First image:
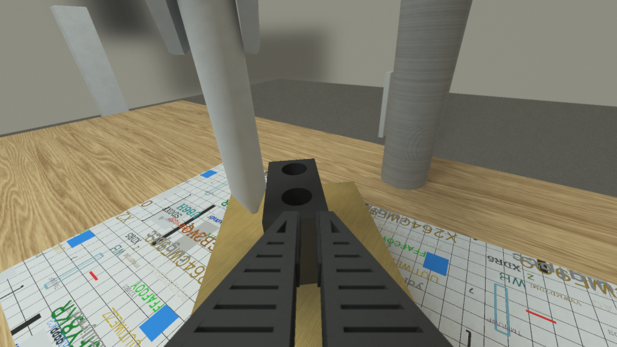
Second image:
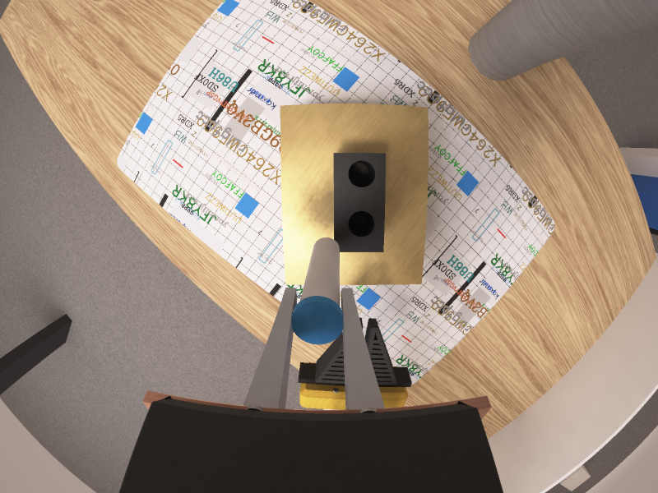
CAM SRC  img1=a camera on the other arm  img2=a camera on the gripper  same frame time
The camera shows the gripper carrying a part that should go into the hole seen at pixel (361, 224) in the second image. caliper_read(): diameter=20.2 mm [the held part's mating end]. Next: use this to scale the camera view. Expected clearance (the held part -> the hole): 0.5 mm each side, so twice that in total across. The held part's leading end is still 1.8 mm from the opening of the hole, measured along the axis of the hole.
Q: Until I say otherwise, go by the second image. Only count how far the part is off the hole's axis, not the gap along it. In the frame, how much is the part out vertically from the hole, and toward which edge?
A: 14.8 mm, toward the bottom edge

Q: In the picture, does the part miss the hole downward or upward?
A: It misses downward in the picture.

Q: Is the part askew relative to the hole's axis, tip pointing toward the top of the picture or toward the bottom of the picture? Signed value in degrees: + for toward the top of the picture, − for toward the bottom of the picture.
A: 5.3

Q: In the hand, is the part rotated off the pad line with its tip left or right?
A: Right
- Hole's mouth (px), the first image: [296, 196]
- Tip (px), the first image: [254, 211]
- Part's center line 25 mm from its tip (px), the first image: [246, 178]
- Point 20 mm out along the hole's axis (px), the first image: [294, 170]
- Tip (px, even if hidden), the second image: [327, 242]
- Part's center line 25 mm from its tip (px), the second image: [326, 253]
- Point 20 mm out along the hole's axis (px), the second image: [363, 228]
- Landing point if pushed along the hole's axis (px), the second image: [327, 241]
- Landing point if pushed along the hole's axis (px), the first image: [254, 213]

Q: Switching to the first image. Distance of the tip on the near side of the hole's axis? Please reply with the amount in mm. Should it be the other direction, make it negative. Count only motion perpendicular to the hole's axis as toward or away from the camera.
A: 11.8

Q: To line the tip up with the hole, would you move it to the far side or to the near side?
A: Far side
